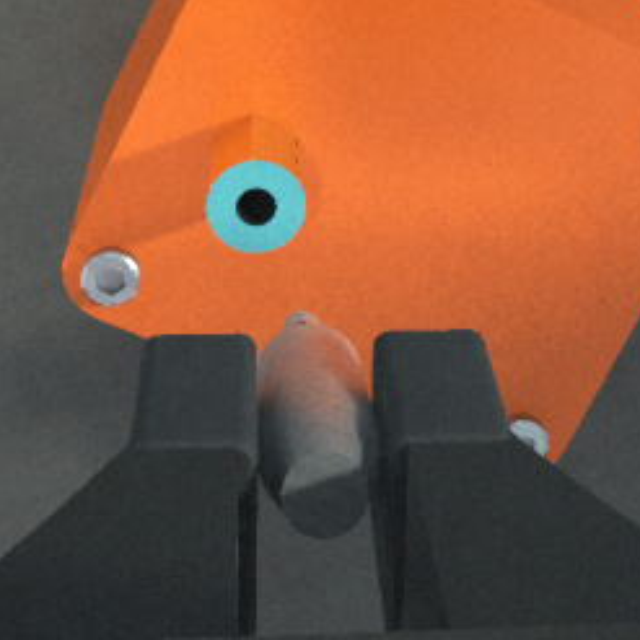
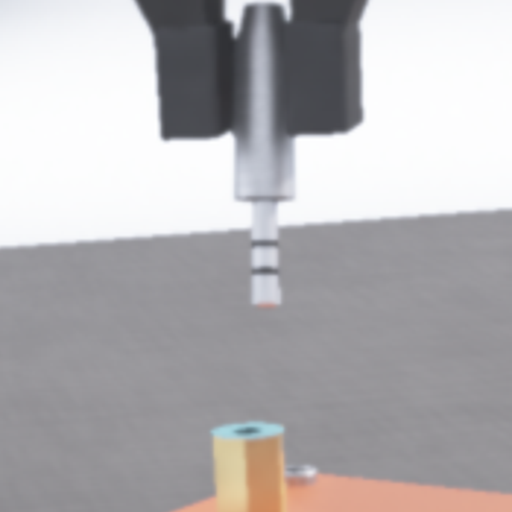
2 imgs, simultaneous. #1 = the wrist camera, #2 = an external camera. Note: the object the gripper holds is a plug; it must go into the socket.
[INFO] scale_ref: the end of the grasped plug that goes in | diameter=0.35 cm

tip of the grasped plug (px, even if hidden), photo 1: [301, 329]
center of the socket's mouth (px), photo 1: [256, 206]
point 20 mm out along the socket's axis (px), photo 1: [257, 304]
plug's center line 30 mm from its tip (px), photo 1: [318, 446]
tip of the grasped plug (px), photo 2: [265, 308]
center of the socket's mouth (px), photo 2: [247, 431]
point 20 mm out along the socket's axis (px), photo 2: [239, 281]
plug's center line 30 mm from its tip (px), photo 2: [264, 75]
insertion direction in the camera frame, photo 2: [0.05, 0.96, 0.26]
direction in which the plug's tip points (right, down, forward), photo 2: [0.00, 1.00, 0.03]
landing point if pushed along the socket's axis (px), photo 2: [271, 437]
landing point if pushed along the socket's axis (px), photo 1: [296, 243]
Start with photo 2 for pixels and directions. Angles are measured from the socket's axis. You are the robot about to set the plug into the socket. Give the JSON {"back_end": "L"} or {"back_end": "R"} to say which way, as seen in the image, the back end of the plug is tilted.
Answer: {"back_end": "R"}
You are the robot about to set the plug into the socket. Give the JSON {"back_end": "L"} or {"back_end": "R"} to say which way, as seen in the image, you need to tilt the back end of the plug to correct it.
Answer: {"back_end": "L"}
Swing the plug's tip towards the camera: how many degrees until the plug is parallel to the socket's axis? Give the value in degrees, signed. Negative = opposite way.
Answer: -13
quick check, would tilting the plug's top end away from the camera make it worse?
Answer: yes
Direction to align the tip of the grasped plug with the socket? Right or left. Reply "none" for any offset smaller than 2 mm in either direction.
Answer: left
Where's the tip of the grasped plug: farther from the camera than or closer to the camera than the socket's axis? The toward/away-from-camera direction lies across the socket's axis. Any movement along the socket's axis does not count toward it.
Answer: closer
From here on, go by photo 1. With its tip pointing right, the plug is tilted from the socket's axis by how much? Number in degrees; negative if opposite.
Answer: -1
